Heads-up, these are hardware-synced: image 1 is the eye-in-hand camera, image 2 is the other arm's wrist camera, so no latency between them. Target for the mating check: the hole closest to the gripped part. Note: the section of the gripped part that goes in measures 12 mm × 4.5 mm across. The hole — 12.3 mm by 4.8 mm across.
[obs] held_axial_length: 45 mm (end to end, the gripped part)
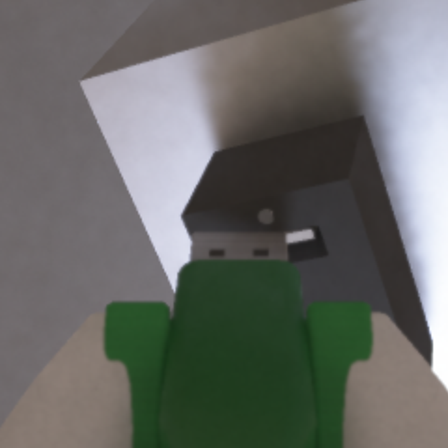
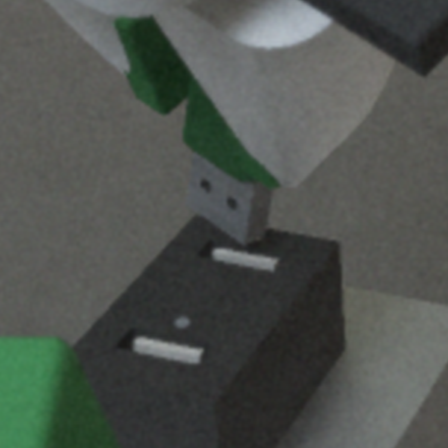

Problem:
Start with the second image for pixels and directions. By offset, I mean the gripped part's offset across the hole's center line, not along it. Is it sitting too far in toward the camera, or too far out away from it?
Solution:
Too far out away from it
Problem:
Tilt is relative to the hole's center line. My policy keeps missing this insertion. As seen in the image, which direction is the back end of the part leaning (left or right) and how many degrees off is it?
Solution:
Right, 11 degrees
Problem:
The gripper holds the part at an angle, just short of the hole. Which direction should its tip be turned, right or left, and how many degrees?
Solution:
Right, 11 degrees
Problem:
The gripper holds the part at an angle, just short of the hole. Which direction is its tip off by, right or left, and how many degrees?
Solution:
Left, 11 degrees
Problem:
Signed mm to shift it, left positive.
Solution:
-1.9 mm
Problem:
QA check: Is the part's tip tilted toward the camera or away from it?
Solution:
The tip is tilted 6° away from the camera.
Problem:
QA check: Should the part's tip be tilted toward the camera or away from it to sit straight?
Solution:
The tip should be tilted 6° toward the camera.
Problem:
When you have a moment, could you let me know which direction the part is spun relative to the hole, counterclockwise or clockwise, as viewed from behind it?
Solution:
Clockwise
